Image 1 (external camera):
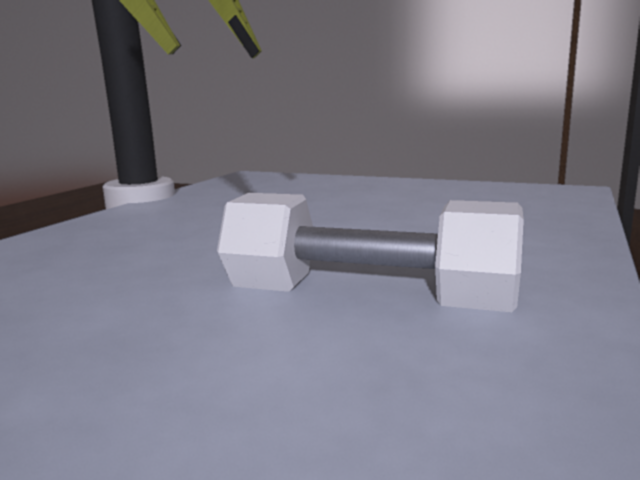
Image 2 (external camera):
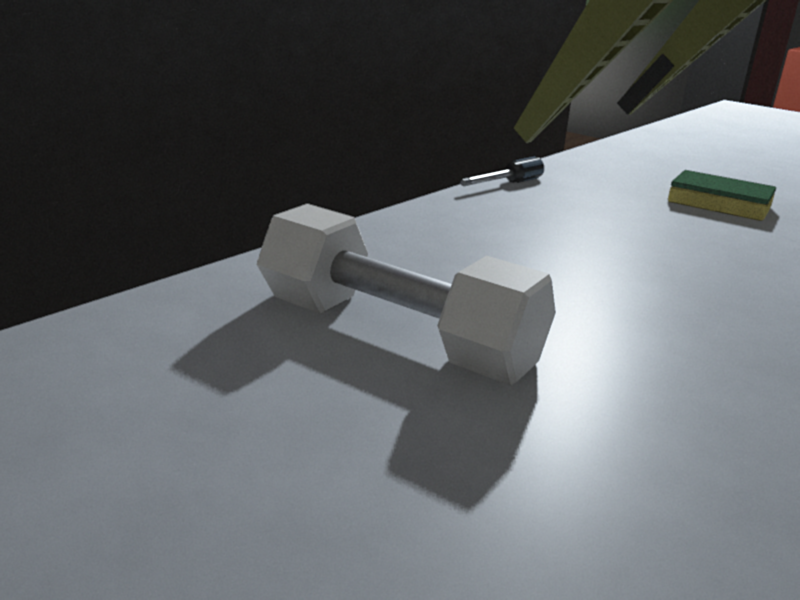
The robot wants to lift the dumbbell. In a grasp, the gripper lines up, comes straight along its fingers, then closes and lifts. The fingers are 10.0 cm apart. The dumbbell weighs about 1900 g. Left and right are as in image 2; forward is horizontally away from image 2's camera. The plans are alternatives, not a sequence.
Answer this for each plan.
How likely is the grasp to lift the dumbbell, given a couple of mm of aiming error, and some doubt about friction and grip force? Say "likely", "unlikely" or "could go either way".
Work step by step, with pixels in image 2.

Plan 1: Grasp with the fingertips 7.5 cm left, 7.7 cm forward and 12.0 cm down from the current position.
Open fingertips: (360, 294) and (456, 253)
Their height above the table: 4.4 cm
Way in: clear.
The fingers overlap it by 0.2 cm from their tips.
They meet a corner or a slope.
That's too steep for friction to hold.
Answer: unlikely

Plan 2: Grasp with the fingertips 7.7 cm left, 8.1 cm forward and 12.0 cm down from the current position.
Open fingertips: (356, 291) and (452, 251)
Their height above the table: 4.4 cm
Way in: clear.
The fingers overlap it by 0.2 cm from their tips.
They meet a corner or a slope.
That's too steep for friction to hold.
Answer: unlikely
